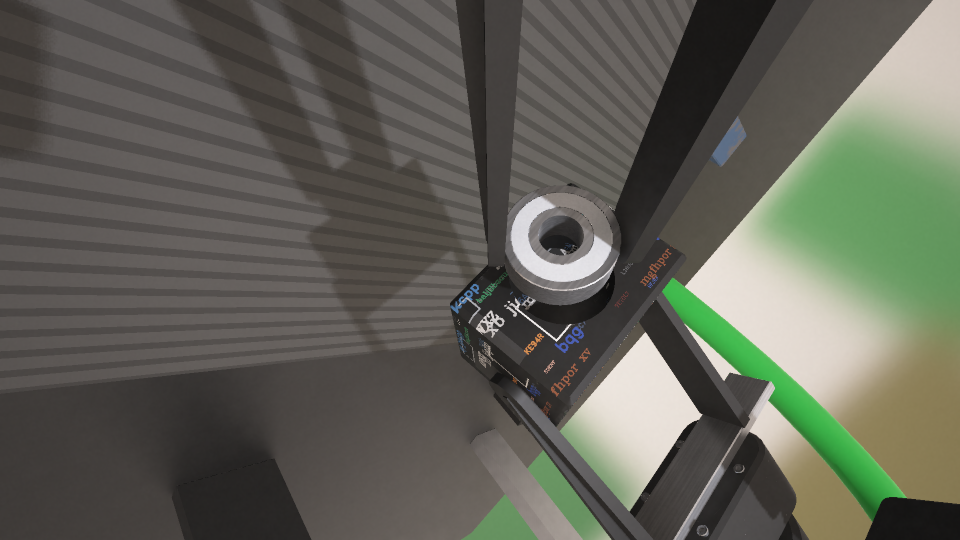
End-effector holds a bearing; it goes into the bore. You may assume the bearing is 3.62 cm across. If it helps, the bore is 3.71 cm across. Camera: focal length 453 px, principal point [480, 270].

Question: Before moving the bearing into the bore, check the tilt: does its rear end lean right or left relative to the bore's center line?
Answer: left
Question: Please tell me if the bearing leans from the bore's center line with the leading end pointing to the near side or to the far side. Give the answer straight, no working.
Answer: far side
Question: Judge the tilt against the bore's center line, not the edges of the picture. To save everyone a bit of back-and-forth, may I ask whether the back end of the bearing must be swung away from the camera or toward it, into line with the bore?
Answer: Away
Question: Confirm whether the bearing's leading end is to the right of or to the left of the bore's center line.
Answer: left
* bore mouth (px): [561, 274]
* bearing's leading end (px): [558, 253]
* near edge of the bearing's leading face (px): [544, 303]
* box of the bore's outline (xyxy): [508, 230, 614, 324]
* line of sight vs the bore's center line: 28°
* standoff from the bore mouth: 12 mm
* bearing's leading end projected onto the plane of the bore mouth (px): [553, 270]
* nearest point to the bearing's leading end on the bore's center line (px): [566, 257]
